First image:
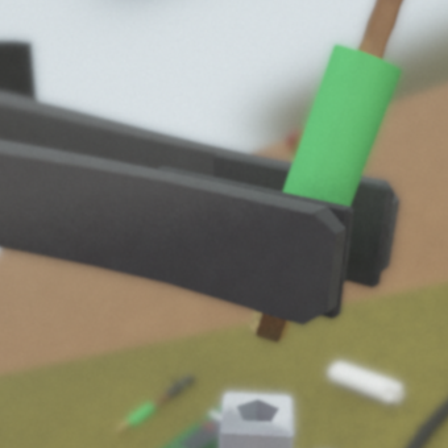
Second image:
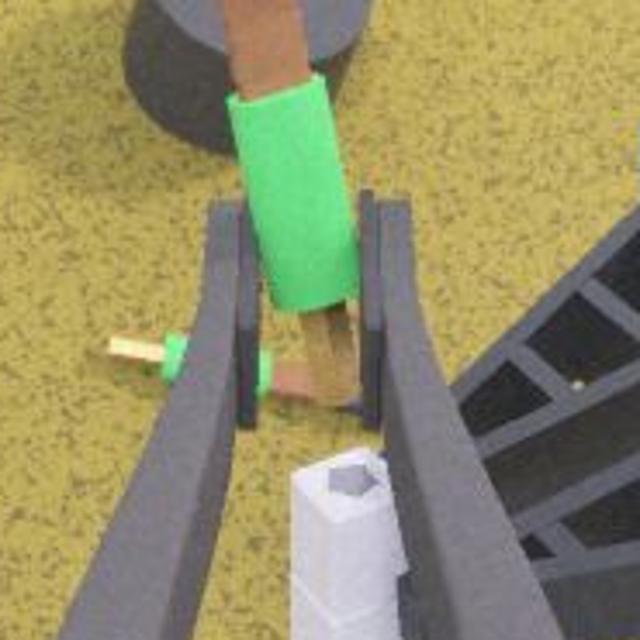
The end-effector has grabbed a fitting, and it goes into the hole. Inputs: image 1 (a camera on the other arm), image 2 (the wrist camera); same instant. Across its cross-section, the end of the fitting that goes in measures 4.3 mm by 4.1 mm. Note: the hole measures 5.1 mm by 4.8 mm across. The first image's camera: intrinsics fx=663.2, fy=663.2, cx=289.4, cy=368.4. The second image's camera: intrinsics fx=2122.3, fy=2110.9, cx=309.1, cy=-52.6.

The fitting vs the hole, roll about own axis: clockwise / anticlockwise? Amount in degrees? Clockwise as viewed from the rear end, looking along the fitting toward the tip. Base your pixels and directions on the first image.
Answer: clockwise, 2°
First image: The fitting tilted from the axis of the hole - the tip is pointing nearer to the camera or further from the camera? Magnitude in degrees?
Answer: nearer, 5°
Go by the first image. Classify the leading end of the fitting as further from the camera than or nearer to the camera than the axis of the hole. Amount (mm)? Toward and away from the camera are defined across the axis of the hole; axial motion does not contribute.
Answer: further, 1.0 mm
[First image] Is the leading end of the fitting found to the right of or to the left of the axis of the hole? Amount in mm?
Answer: right, 0.4 mm
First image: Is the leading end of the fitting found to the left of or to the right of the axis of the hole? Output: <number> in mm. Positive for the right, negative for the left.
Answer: 0.4
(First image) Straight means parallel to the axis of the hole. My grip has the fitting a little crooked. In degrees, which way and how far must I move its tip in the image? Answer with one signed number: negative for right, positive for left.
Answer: -15°
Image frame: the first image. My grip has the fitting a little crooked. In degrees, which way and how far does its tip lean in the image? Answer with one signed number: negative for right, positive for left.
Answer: 15°
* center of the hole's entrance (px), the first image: (257, 410)
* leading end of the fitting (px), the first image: (266, 334)
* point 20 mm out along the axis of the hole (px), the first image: (269, 242)
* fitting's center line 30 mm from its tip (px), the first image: (371, 47)
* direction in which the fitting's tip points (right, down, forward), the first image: [-0.34, 0.86, 0.38]
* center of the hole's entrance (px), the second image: (351, 480)
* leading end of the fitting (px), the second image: (340, 396)
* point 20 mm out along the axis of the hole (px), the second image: (353, 294)
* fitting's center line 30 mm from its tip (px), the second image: (273, 80)
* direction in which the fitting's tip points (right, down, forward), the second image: [0.19, 0.96, 0.21]
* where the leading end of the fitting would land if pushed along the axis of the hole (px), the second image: (339, 481)
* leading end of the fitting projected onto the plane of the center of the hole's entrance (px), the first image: (261, 406)
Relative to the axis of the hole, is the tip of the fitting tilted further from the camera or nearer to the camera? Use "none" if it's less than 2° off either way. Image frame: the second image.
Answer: nearer
